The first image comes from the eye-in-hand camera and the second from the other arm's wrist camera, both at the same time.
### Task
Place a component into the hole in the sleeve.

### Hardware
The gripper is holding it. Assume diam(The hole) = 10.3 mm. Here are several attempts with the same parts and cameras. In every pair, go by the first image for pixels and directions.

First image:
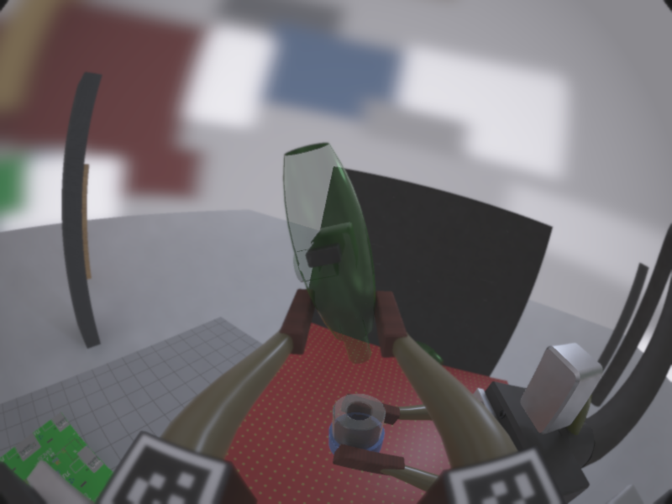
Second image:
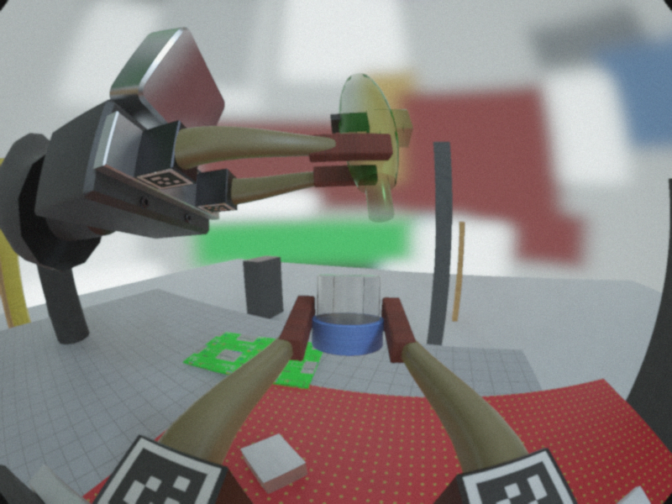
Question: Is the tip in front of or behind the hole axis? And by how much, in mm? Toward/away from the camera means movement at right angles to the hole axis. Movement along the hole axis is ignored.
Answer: 11 mm behind
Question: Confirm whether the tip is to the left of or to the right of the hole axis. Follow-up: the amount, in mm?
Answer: 2 mm left

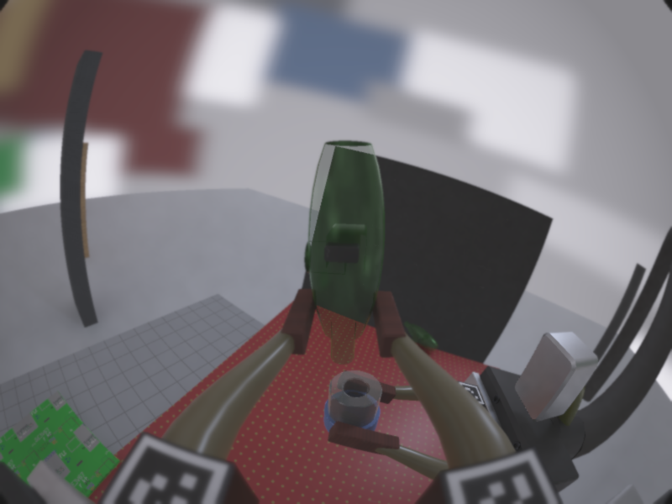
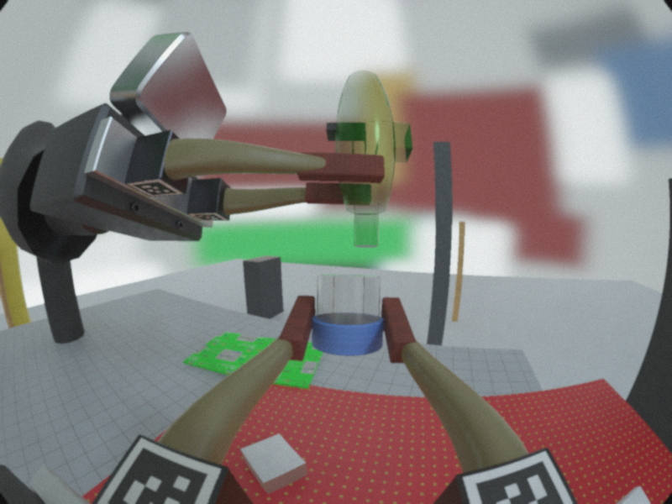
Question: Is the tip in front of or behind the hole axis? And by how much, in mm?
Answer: 6 mm behind
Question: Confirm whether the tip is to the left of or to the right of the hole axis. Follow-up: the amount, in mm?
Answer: 7 mm left

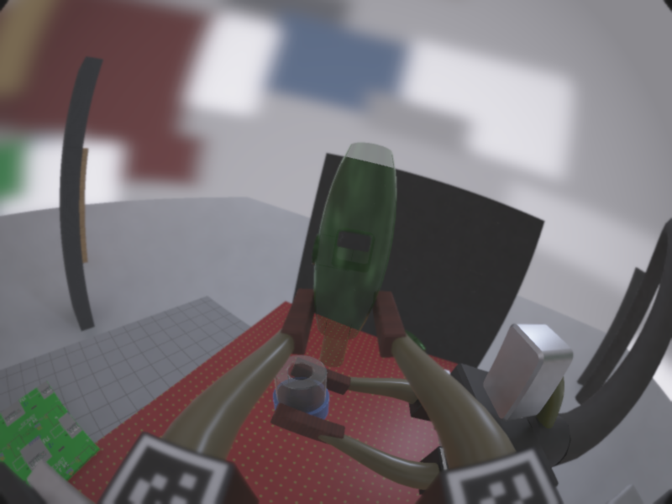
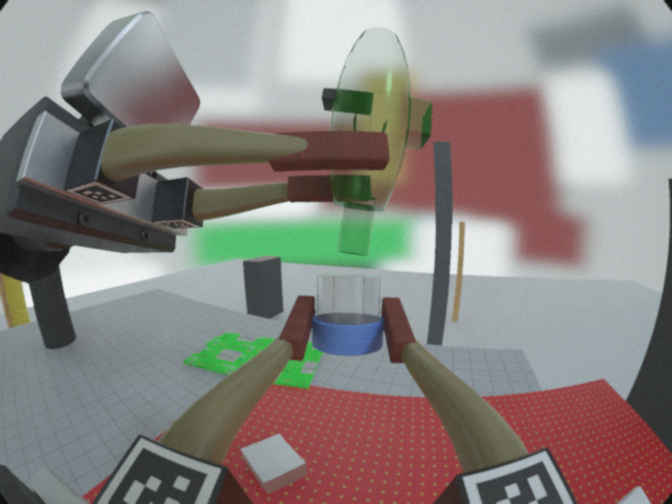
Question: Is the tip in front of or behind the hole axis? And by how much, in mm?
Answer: 1 mm in front
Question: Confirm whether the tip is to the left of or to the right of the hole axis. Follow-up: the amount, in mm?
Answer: 12 mm right

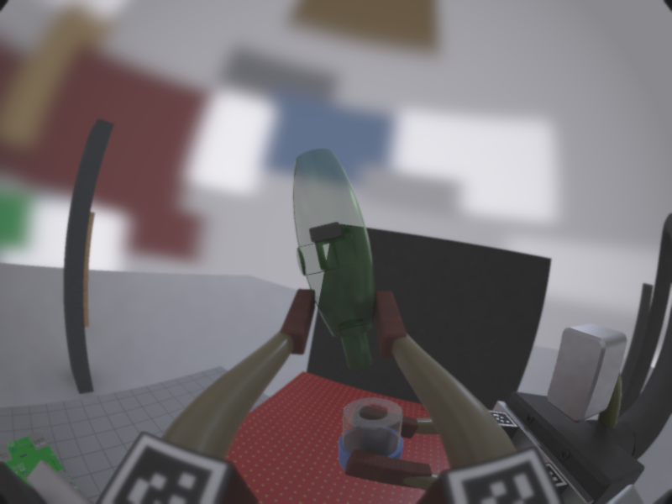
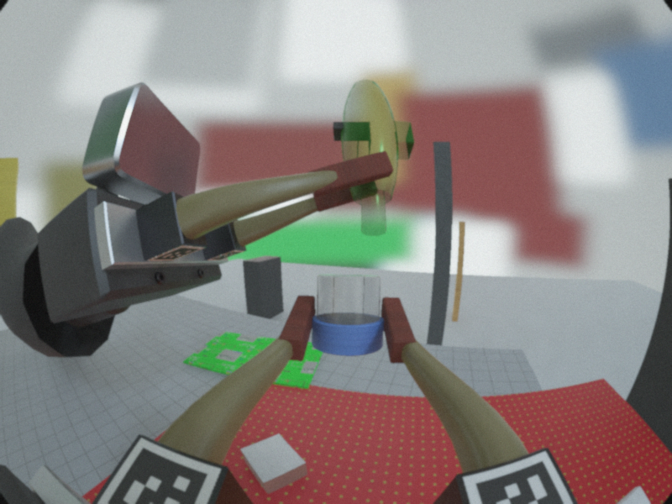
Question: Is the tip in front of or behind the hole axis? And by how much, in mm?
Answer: 9 mm behind
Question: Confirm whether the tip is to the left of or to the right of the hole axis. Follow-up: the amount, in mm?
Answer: 5 mm left

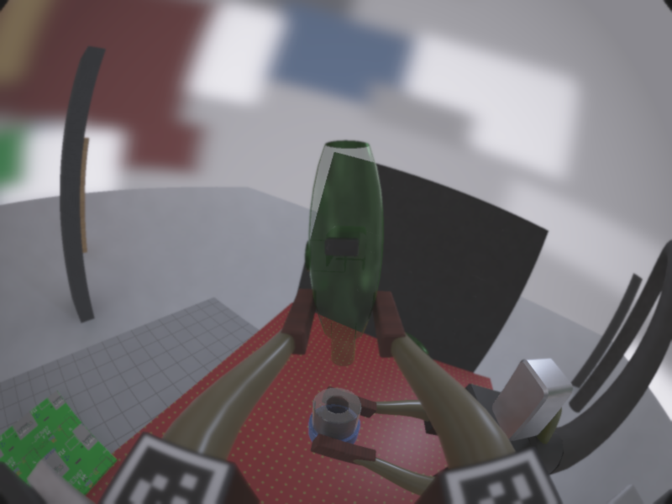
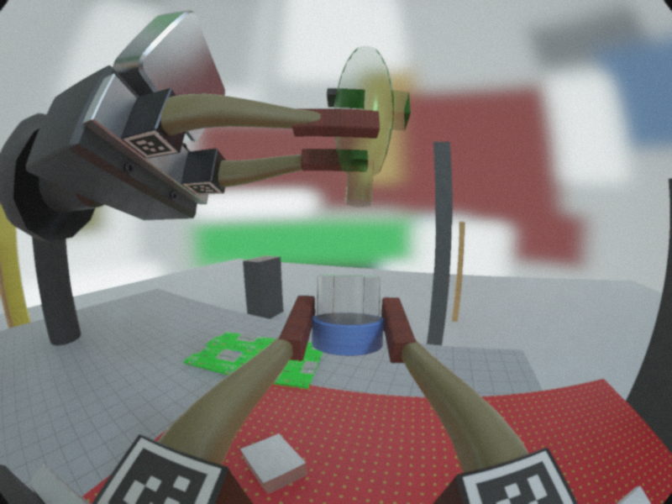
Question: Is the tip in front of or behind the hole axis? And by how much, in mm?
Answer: 3 mm behind
